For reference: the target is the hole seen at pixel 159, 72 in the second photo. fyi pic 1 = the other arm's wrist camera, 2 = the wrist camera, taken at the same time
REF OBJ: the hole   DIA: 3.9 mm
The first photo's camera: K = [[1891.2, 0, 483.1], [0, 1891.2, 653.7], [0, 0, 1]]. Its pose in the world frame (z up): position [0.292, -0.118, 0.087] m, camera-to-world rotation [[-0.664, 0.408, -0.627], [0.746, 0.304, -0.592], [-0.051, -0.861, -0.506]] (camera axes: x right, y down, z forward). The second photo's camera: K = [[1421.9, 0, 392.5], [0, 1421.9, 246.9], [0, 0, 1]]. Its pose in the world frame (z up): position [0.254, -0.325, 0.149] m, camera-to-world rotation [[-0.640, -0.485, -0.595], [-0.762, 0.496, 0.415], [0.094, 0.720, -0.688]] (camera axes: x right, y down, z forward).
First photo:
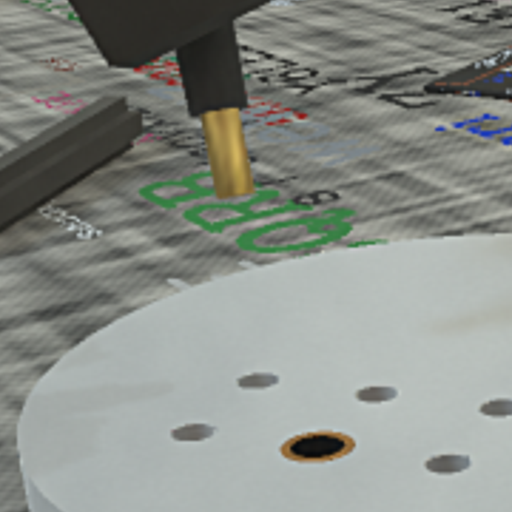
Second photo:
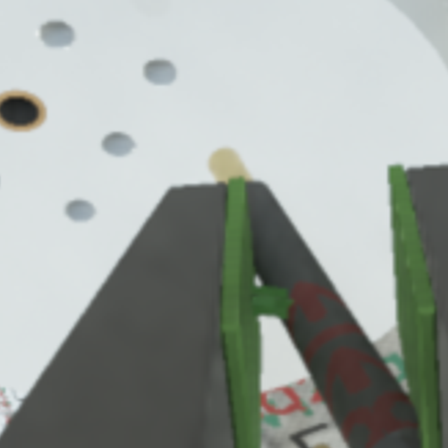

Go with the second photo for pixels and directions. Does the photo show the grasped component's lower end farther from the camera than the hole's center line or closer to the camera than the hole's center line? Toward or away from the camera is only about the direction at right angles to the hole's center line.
closer
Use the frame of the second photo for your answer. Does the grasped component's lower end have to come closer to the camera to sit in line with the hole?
no
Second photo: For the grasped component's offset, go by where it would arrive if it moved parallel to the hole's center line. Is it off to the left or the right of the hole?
right
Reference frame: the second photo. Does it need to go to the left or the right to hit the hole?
left
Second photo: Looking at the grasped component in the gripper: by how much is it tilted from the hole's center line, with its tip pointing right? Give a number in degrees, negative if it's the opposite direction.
-18.4
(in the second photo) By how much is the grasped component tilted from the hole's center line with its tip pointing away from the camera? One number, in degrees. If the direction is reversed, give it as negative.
+7.1
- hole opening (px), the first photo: [258, 380]
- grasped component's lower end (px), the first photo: [236, 196]
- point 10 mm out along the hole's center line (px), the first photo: [246, 278]
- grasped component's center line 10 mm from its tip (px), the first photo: [214, 86]
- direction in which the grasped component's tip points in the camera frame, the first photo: [0.18, 0.96, 0.21]
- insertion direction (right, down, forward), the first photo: [0.05, 0.86, 0.51]
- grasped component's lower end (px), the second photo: [222, 160]
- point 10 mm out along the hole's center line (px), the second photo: [157, 130]
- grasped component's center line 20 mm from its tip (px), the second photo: [290, 274]
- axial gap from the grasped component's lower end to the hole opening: 15.5 mm
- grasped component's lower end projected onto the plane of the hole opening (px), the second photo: [221, 68]
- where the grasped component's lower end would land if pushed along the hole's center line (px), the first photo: [255, 353]
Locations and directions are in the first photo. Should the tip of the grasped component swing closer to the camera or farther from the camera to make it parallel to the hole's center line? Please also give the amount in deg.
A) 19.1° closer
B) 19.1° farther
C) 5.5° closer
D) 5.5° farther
B
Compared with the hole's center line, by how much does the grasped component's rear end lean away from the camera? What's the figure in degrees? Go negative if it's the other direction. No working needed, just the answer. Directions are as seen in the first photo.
+19.1
